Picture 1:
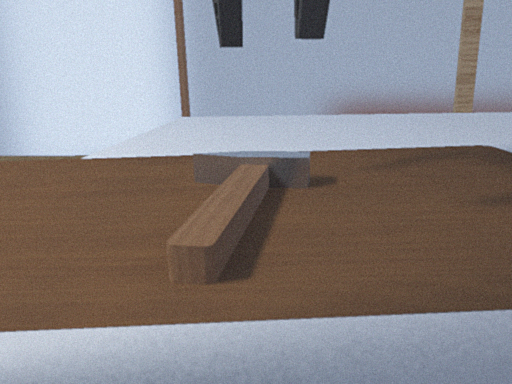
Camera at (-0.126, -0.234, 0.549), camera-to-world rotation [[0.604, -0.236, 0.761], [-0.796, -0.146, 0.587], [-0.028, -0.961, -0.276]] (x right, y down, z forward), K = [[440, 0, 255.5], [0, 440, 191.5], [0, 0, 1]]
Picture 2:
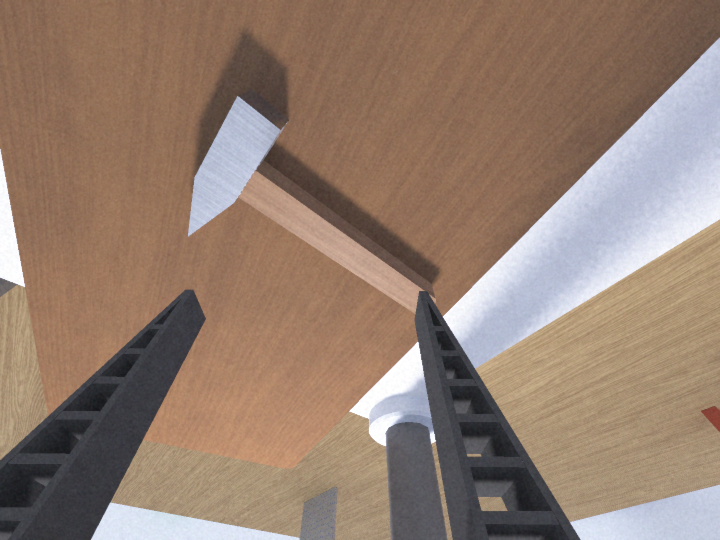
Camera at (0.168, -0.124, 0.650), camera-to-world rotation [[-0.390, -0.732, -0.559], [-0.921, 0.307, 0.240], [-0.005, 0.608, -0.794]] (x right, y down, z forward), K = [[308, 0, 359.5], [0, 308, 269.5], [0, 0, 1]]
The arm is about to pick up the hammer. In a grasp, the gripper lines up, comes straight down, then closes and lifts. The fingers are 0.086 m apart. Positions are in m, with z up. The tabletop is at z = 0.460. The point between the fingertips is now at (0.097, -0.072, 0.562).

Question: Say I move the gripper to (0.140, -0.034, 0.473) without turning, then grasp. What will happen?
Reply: It's held firmly, and lifts cleanly.

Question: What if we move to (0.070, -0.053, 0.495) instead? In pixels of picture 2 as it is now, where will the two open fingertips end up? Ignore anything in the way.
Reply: (249, 268) and (385, 269)

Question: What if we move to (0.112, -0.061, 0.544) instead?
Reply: (174, 259) and (377, 260)

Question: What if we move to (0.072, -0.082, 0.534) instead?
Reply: (273, 293) and (442, 294)

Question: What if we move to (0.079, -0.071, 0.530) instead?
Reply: (249, 285) and (416, 286)
